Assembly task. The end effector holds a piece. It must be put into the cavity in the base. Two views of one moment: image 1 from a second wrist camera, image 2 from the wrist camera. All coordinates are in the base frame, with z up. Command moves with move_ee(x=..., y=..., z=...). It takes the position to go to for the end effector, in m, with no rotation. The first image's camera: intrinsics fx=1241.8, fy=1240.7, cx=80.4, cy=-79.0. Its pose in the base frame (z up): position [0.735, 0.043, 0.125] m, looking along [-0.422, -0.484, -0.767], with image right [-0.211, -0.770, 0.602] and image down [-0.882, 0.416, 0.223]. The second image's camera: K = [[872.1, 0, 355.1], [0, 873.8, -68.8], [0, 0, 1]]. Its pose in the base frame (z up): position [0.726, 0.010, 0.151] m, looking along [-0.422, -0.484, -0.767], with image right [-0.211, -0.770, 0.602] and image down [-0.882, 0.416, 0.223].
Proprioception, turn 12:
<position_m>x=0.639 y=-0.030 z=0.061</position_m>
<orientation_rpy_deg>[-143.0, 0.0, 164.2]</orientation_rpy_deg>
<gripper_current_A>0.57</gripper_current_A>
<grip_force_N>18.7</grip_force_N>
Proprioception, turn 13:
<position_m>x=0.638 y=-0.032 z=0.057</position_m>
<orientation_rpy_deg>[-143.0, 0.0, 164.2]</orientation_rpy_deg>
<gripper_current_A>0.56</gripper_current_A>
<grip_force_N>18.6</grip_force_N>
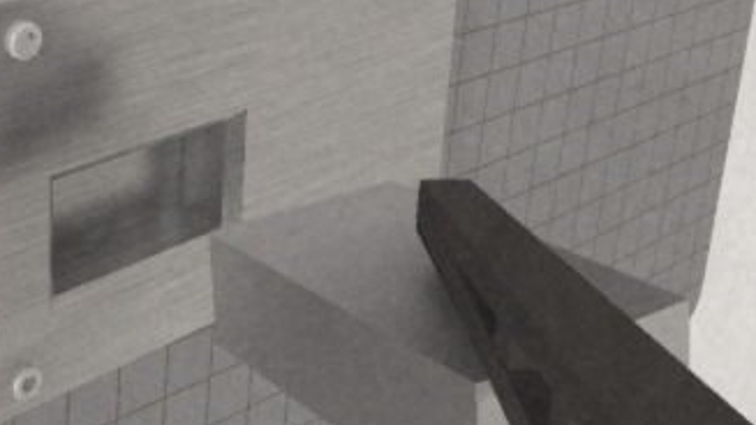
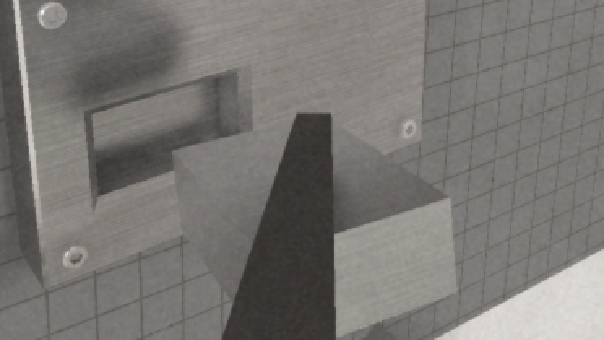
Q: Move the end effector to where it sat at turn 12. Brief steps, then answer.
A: Now at x=0.638 y=-0.032 z=0.057
Move by x=0.001 y=0.002 z=0.004
x: 0.638 + 0.001 = 0.639
y: -0.032 + 0.002 = -0.030
z: 0.057 + 0.004 = 0.061
=> move_ee(x=0.639, y=-0.030, z=0.061)

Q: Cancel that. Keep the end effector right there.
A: move_ee(x=0.638, y=-0.032, z=0.057)

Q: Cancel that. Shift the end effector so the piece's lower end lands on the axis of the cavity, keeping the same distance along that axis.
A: move_ee(x=0.635, y=-0.029, z=0.057)

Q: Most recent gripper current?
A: 0.56 A
